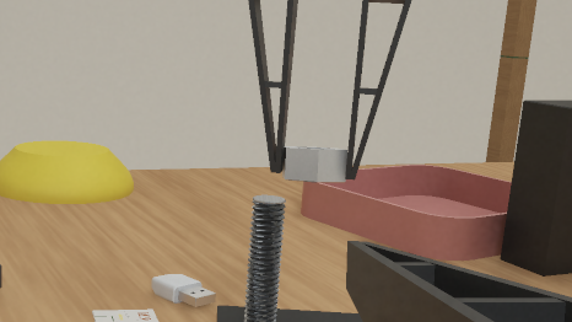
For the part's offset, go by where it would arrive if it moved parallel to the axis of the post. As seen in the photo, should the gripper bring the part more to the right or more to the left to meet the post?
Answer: It should bring it more to the left.
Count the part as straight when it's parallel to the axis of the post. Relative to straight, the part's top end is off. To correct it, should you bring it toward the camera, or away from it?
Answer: toward
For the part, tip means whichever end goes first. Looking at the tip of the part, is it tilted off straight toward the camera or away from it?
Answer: Toward
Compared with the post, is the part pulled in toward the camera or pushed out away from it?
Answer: Pulled in
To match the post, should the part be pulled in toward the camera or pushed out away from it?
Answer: Pushed out
